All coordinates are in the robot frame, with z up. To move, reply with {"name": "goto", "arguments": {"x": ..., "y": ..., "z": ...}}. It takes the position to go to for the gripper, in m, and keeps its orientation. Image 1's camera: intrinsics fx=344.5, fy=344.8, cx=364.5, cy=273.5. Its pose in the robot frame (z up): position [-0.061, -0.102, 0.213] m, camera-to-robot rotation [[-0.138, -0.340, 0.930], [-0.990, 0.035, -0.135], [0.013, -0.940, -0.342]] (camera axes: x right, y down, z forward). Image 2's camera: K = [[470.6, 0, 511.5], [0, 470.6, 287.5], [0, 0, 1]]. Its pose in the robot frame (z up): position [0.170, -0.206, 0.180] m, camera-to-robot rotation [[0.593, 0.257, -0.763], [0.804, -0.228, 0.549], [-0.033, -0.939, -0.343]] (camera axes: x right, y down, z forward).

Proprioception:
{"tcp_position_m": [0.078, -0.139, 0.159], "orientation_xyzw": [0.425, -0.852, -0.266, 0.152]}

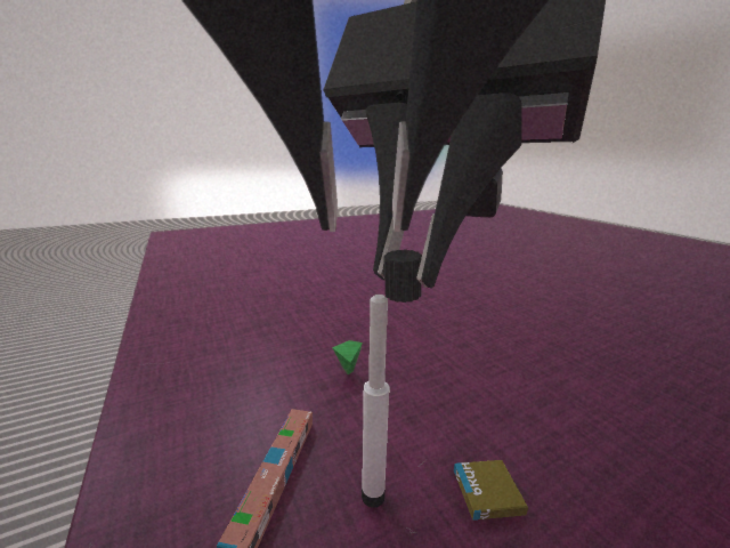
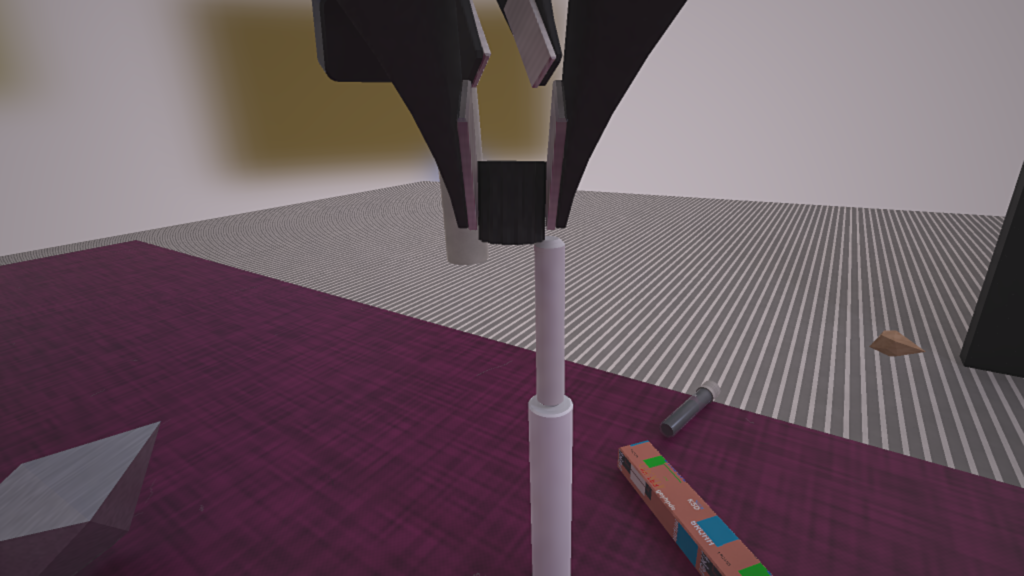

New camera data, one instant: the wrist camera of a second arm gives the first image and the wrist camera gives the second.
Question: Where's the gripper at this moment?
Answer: [0.078, -0.139, 0.159]
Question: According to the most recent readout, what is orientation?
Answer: [0.425, -0.852, -0.266, 0.152]
